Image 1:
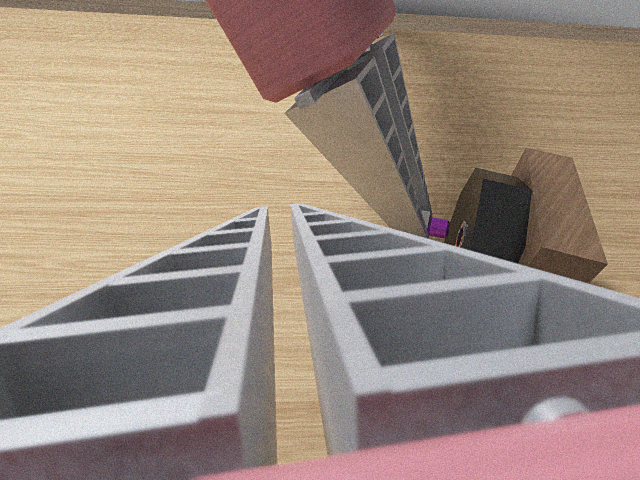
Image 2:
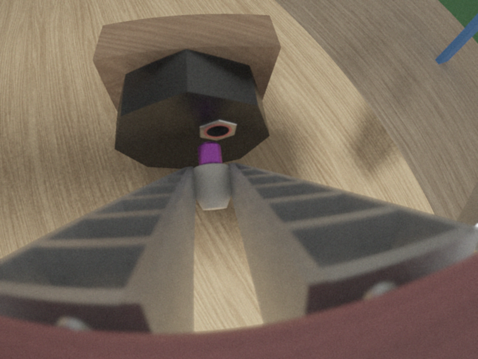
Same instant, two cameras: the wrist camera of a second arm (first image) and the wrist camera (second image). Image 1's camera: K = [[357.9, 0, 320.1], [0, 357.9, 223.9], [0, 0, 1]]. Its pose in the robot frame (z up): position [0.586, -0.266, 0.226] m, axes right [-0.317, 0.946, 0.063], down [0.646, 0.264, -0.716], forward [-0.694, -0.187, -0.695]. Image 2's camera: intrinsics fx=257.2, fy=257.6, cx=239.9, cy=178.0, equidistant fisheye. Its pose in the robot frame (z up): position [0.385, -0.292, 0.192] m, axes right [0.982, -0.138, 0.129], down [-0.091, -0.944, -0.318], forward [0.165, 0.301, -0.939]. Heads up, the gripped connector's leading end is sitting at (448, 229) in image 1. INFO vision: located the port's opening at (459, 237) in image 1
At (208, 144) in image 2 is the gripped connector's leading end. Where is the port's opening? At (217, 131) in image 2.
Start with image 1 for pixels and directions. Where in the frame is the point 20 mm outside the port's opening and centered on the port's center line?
(429, 228)

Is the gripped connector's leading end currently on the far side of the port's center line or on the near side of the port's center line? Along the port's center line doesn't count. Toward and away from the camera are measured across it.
Far side

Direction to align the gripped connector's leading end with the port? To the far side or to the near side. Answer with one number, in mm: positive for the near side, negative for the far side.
5.1

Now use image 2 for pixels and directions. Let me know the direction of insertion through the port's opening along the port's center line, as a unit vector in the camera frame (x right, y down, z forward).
[-0.14, -0.94, 0.30]

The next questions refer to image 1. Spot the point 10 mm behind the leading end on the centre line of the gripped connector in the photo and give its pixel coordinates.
(433, 226)

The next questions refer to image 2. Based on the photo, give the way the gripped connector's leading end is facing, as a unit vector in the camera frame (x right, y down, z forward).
[-0.11, -0.98, 0.18]

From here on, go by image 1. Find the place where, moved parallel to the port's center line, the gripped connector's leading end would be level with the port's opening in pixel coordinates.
(459, 232)

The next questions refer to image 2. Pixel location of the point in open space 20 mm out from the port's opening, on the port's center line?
(221, 163)

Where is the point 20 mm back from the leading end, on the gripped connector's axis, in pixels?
(211, 178)

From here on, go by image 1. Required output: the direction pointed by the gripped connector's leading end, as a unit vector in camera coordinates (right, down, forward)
[0.94, 0.18, -0.28]

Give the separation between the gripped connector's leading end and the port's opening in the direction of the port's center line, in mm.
7.2

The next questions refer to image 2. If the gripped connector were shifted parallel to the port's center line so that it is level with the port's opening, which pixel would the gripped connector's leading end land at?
(207, 133)
